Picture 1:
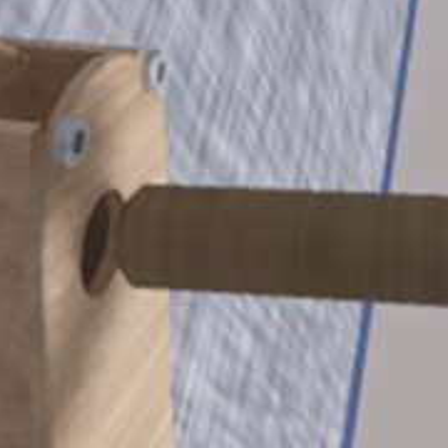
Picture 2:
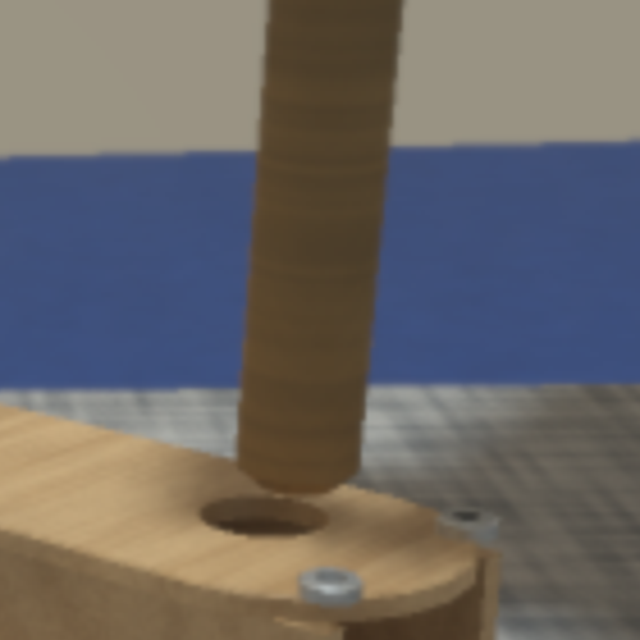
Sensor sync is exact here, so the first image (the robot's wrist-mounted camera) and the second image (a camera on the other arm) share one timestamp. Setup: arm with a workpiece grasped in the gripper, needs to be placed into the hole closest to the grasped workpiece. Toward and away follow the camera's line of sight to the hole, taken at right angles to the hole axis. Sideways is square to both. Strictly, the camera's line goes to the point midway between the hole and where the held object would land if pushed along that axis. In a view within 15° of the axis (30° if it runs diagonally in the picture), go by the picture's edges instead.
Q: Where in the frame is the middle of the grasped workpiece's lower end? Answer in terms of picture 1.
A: (127, 234)
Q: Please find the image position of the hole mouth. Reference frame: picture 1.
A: (104, 242)
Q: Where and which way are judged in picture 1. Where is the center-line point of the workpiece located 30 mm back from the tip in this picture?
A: (360, 245)
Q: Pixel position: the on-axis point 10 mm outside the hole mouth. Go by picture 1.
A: (177, 251)
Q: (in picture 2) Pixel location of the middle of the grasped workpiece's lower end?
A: (295, 481)
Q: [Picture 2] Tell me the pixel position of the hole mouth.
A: (263, 516)
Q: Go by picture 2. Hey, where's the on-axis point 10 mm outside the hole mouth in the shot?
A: (267, 424)
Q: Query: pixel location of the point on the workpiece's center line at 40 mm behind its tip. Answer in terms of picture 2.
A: (327, 97)
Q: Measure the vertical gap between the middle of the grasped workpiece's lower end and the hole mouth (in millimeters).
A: 4.0 mm
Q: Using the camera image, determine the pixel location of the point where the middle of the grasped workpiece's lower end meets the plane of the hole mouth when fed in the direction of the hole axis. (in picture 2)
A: (293, 517)
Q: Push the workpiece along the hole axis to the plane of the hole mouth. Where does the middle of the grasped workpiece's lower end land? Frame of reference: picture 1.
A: (98, 230)
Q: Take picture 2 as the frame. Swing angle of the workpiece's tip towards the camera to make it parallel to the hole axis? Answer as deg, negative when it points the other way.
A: 3
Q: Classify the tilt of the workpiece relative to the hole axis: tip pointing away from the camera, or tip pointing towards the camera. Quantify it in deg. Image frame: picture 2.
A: away, 3 degrees
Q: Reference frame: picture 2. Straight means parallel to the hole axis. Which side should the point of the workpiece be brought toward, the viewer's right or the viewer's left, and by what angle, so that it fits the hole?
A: The viewer's right, 2°
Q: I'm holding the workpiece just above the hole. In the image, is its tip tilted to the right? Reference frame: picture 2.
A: No
